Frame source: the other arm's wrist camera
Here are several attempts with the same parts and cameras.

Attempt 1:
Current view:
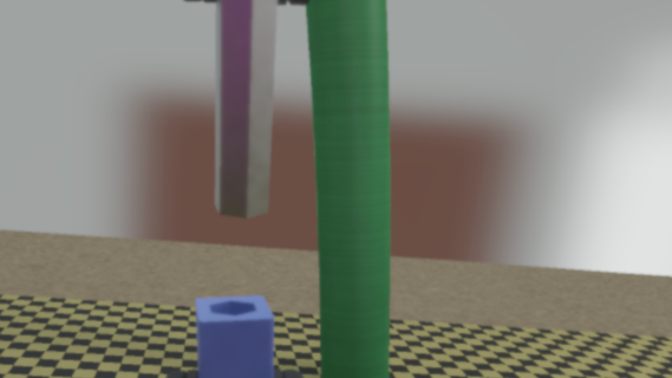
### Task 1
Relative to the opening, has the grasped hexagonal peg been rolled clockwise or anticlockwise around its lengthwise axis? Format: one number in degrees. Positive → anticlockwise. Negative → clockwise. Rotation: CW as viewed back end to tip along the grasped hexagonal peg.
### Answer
4.7
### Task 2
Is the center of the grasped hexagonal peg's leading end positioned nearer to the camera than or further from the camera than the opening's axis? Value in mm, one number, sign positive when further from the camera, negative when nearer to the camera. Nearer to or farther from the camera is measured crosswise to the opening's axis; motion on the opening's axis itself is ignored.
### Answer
-5.2
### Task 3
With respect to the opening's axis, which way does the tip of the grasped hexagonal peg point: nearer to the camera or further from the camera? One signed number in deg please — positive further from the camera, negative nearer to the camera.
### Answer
11.9
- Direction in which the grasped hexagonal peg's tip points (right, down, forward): [-0.02, 0.89, 0.46]

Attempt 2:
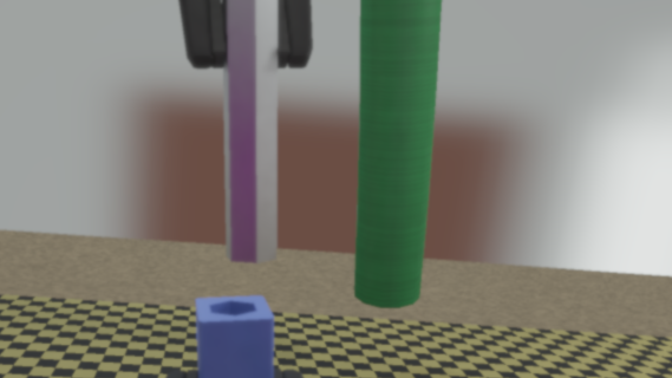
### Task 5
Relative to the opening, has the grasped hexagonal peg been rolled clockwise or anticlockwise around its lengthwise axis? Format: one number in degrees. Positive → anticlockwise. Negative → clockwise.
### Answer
4.8
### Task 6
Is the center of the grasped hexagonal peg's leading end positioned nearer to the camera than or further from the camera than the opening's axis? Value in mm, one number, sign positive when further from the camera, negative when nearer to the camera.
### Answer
-0.9
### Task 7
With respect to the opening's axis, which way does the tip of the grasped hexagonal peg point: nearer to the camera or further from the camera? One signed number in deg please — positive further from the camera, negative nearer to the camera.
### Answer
0.0
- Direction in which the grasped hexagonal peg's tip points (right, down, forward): [0.01, 0.96, 0.27]

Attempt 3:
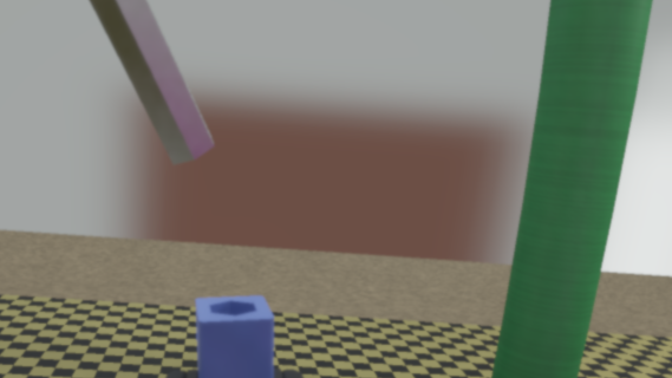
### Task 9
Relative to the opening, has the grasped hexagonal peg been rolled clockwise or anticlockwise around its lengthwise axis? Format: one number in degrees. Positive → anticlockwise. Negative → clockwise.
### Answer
-2.1
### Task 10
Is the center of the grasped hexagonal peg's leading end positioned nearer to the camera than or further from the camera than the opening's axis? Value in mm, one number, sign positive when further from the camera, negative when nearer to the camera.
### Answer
7.5
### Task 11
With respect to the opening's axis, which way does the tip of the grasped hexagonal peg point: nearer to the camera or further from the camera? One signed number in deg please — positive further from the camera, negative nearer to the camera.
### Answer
16.9
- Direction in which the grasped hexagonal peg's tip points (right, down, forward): [0.39, 0.77, 0.51]

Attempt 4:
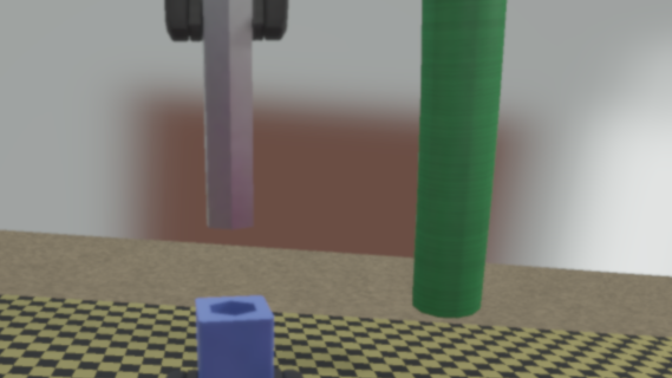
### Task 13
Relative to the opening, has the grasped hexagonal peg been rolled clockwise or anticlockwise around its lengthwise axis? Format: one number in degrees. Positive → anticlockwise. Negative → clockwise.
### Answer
0.0
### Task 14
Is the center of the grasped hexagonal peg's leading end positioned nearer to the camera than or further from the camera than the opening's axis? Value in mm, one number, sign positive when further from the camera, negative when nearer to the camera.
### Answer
4.8
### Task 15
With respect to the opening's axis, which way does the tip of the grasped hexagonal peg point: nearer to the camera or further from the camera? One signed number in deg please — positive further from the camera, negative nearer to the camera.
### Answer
0.0
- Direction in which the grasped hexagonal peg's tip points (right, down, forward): [0.01, 0.96, 0.27]

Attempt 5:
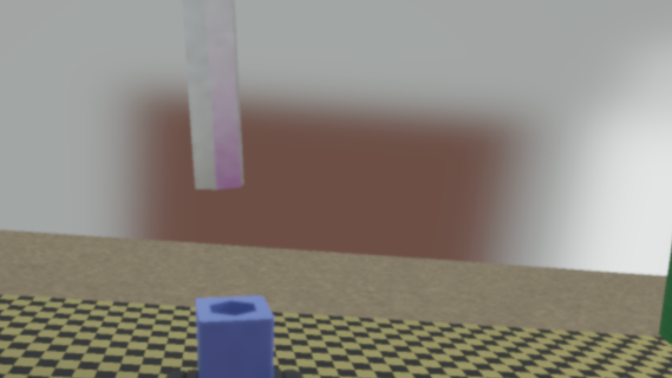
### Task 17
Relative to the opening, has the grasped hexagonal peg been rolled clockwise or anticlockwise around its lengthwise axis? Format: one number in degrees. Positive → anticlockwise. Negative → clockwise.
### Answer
-11.6
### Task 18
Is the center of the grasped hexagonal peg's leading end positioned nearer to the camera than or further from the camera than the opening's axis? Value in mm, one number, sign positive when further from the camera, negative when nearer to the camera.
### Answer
2.7
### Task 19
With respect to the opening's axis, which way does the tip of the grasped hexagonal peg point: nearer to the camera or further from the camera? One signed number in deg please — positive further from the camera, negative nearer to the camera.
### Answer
0.5
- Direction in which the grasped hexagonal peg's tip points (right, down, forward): [0.05, 0.96, 0.27]

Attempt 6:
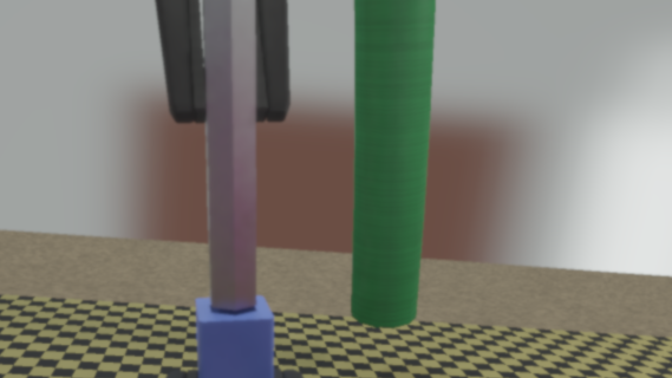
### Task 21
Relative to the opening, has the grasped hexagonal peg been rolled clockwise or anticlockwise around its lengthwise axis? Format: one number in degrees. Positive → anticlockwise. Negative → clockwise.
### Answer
0.0
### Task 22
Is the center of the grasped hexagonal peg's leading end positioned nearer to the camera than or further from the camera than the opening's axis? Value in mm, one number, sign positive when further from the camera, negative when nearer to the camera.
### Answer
0.0
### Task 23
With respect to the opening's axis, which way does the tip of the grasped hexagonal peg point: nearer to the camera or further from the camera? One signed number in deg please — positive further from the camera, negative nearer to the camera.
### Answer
0.0
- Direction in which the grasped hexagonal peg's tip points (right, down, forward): [0.01, 0.96, 0.27]

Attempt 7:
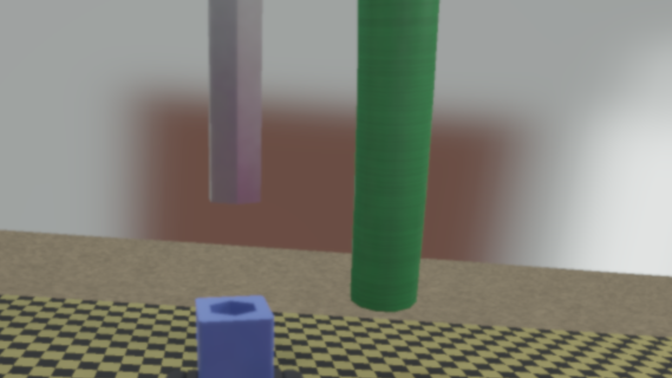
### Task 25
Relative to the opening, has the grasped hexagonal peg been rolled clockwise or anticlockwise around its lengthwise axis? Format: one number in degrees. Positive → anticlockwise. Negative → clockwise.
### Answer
-0.8
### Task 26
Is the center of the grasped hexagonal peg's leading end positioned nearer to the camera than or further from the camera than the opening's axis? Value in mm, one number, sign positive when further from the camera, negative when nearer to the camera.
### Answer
-4.5
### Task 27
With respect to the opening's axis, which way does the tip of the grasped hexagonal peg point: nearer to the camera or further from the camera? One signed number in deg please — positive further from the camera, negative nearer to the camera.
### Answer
-0.1
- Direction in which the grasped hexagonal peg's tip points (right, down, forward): [0.00, 0.96, 0.26]

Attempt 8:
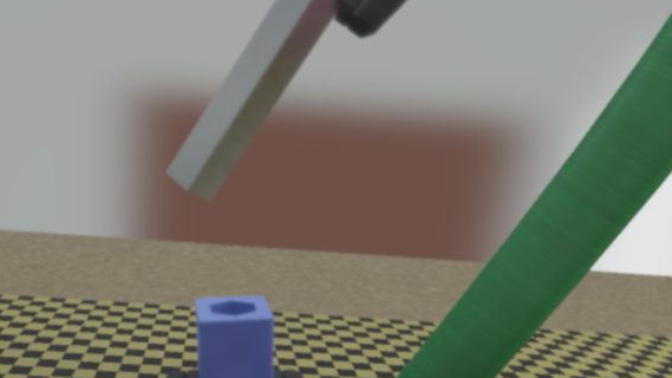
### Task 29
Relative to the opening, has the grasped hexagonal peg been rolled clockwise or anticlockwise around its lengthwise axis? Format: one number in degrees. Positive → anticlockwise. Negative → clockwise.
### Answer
-4.5
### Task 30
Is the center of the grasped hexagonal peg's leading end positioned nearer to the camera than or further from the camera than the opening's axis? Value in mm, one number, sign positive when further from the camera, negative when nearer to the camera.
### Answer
-10.1
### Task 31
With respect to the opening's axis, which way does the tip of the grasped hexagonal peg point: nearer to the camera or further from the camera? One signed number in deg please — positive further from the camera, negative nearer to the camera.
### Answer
5.8
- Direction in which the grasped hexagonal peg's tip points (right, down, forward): [-0.56, 0.78, 0.27]
